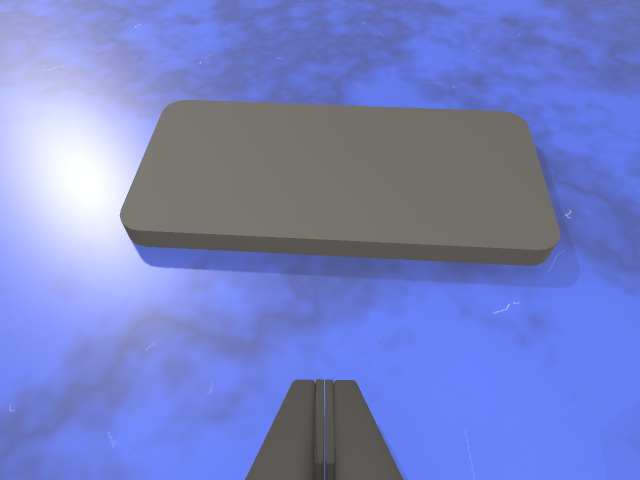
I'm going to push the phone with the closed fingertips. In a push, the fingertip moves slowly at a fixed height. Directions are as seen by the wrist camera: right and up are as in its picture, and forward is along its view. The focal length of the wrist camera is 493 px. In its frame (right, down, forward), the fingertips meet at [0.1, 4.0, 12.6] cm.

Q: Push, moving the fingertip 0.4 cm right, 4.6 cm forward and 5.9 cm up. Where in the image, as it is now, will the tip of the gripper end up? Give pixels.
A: [333, 185]

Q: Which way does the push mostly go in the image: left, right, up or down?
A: up

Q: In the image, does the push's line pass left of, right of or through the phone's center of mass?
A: Through it

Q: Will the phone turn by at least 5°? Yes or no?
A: No

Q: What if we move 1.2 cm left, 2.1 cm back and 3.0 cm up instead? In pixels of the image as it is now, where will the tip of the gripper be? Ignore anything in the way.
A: [271, 287]

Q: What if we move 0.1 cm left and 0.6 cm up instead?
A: [320, 373]
